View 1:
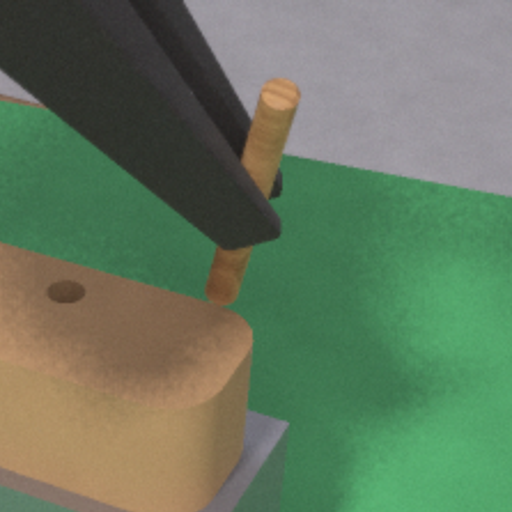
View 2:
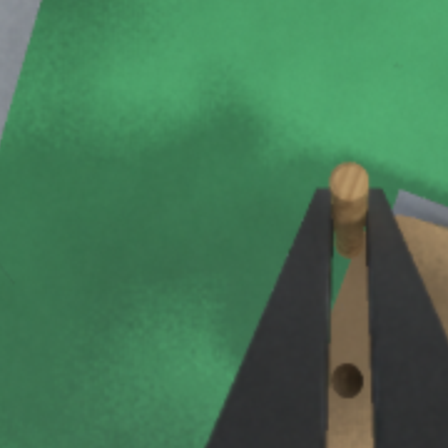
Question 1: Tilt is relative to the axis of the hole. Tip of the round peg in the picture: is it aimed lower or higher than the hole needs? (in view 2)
lower
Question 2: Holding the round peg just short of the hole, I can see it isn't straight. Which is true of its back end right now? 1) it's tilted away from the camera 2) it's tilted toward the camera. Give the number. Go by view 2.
2
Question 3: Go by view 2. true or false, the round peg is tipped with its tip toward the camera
false
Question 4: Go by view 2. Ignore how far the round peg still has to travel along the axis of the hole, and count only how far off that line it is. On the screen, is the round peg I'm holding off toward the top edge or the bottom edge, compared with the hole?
top
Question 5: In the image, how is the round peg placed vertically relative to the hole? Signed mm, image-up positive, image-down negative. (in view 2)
+30 mm
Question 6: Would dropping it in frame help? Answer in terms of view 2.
Yes
